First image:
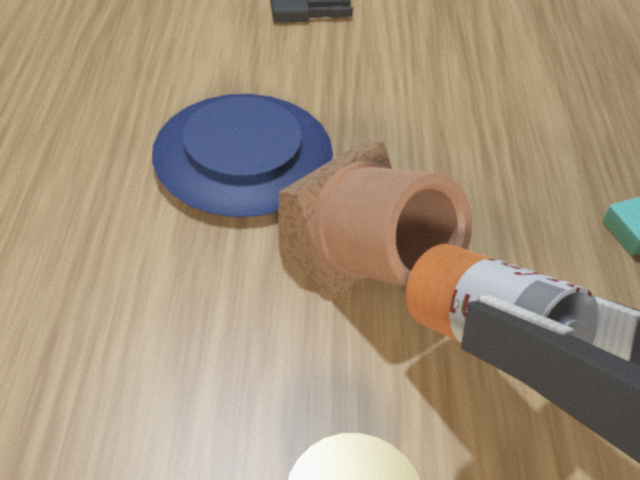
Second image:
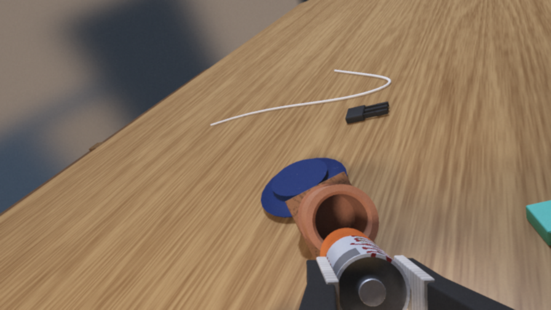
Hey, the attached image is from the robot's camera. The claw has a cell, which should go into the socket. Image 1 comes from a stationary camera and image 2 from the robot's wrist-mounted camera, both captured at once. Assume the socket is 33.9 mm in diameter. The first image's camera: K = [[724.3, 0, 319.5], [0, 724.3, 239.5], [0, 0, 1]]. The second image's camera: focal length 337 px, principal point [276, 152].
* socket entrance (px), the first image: [431, 232]
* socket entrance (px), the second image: [342, 221]
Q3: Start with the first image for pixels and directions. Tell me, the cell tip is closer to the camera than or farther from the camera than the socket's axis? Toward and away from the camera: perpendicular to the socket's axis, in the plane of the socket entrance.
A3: farther
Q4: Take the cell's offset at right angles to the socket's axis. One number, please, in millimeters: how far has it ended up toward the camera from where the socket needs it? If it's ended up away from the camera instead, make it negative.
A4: -5.7 mm
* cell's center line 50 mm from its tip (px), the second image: [365, 283]
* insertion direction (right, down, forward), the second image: [-0.01, 0.13, 0.99]
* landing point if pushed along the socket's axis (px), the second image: [345, 253]
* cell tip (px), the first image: [438, 285]
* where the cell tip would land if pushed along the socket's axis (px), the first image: [430, 283]
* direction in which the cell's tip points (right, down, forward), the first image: [-0.56, -0.22, 0.80]
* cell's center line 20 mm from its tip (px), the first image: [475, 299]
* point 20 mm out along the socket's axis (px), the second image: [349, 223]
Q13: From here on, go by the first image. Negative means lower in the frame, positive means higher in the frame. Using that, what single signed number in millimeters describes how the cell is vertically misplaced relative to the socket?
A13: -19.3 mm
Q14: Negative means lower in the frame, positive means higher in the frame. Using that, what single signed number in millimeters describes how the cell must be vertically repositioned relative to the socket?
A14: +19.3 mm
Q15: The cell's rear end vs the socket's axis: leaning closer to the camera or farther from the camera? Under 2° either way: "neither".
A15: neither
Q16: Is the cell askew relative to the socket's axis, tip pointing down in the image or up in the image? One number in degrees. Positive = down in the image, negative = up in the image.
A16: -5
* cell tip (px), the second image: [347, 254]
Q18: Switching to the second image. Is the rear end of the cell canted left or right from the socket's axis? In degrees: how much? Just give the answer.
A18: left, 2°
